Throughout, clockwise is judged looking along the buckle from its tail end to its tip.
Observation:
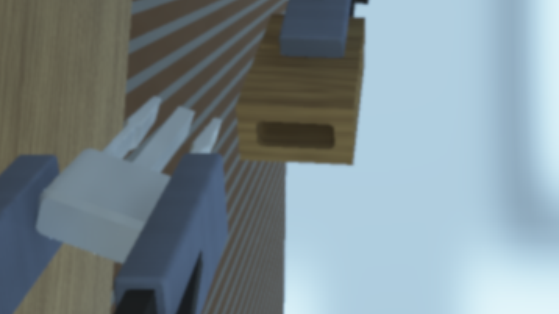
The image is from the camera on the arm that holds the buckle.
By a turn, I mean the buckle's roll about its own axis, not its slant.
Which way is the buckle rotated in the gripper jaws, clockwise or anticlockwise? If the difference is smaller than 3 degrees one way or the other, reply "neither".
Clockwise

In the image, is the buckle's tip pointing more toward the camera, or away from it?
Away
